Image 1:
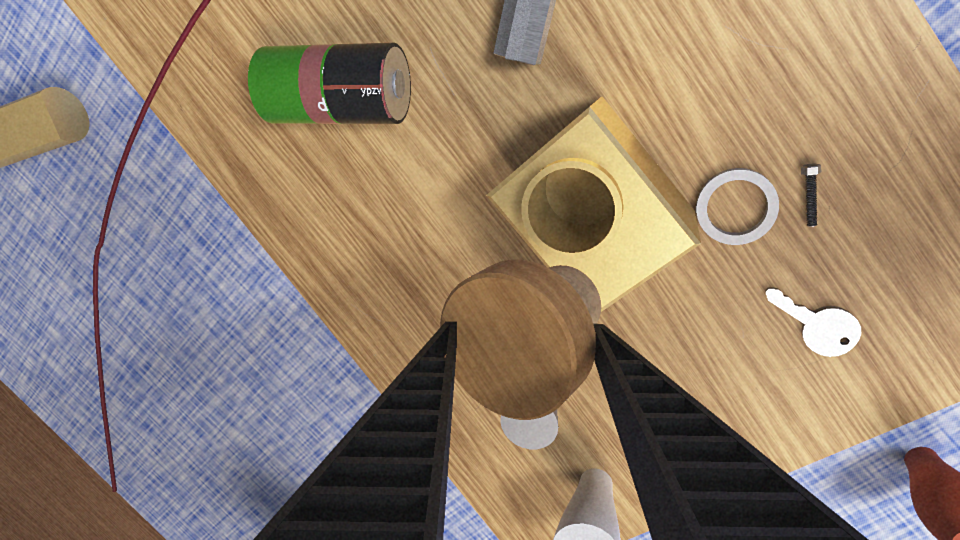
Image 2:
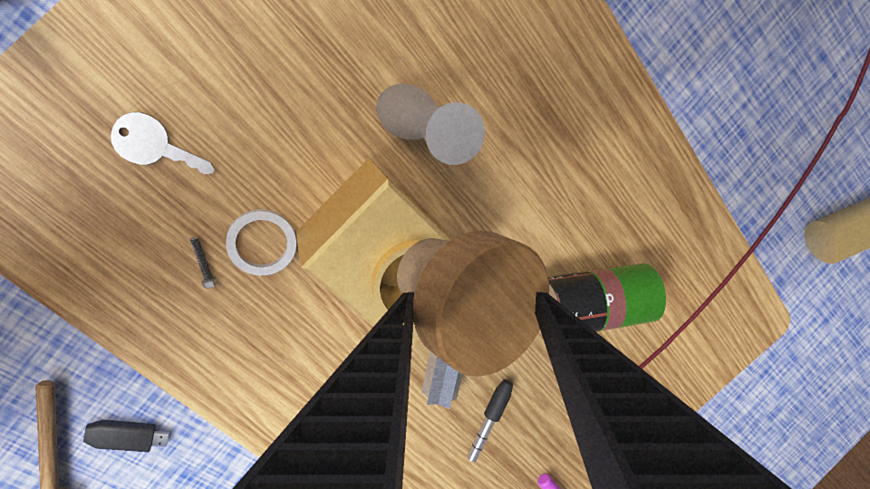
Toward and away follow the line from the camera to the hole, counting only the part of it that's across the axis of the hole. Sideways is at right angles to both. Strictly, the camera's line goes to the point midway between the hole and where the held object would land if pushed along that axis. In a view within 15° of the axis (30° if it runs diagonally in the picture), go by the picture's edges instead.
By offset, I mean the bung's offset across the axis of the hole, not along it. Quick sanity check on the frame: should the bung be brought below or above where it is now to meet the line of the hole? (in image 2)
Below

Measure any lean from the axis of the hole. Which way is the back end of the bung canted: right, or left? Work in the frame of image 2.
It's canted right.

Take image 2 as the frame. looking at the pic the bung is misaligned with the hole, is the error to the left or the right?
to the left

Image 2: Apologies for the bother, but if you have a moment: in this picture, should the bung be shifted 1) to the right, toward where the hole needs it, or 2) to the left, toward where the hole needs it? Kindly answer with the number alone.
1

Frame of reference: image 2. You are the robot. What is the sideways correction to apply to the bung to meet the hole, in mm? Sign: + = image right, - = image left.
+4.3 mm
